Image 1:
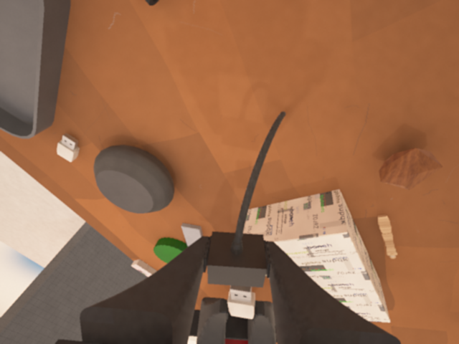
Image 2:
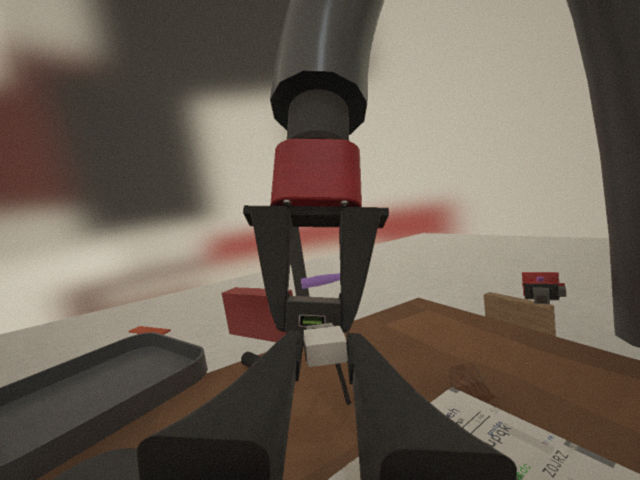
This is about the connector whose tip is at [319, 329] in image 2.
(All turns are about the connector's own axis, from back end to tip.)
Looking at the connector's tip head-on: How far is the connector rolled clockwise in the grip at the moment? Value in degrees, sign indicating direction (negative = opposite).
8
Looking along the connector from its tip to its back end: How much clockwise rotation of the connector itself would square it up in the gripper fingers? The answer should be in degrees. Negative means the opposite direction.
-8
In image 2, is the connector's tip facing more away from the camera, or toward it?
away
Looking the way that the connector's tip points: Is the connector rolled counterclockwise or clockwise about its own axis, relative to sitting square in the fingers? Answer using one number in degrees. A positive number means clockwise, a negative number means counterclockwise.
-8
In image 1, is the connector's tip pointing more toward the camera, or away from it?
toward
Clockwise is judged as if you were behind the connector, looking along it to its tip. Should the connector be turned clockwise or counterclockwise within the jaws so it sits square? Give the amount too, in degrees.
clockwise, 8°
